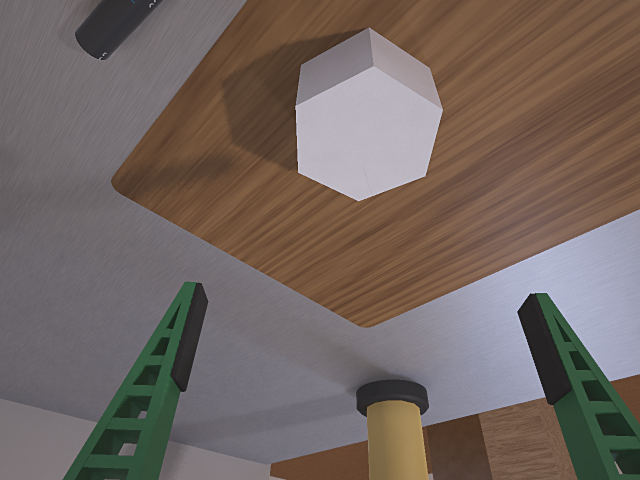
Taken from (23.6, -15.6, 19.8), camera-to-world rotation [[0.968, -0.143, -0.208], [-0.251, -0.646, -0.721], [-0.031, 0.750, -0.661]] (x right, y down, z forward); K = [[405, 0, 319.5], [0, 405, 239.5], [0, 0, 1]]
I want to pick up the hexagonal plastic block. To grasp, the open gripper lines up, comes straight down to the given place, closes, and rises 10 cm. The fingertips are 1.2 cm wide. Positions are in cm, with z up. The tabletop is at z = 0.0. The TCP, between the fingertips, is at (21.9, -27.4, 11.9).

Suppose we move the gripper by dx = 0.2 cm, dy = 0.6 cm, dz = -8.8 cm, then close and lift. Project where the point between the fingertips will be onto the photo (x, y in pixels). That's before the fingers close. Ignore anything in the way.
(358, 134)

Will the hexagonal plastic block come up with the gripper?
Yes.
